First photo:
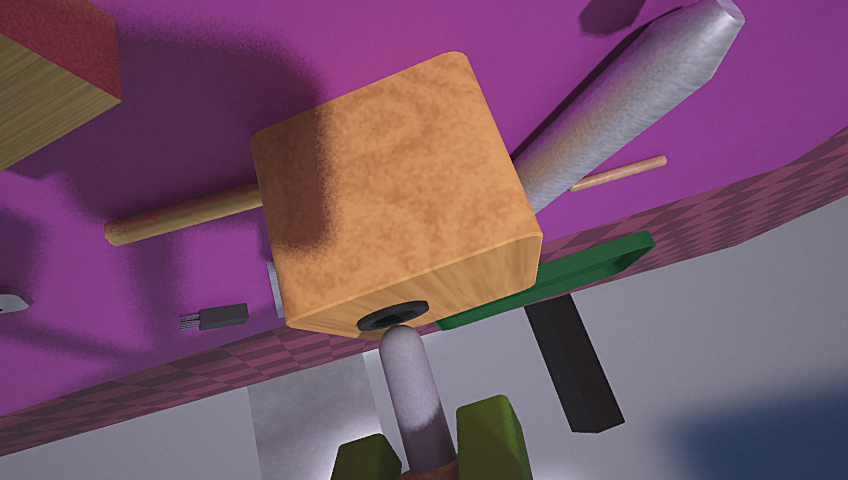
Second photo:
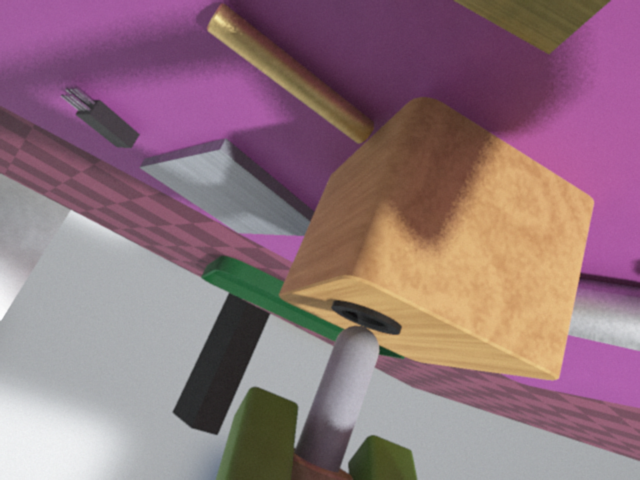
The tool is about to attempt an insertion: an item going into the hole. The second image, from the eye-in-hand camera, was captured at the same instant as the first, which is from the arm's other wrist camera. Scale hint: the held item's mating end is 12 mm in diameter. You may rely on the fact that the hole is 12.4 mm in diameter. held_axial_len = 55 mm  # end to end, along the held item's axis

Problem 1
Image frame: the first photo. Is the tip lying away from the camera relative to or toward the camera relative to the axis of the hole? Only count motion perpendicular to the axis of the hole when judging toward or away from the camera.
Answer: Toward
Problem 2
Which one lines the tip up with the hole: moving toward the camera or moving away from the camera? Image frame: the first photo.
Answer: Away
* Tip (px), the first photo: (394, 326)
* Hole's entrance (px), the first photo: (394, 319)
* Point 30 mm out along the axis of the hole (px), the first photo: (426, 432)
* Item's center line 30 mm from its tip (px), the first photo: (427, 442)
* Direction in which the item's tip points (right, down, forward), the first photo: [-0.29, -0.90, 0.33]
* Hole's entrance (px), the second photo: (364, 320)
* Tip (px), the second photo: (364, 327)
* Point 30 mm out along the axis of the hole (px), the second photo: (325, 430)
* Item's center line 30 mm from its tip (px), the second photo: (324, 439)
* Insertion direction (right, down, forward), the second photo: [0.37, -0.88, 0.31]
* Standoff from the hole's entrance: 2.1 mm
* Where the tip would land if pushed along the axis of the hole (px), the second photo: (366, 320)
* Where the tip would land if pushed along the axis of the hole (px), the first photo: (392, 318)
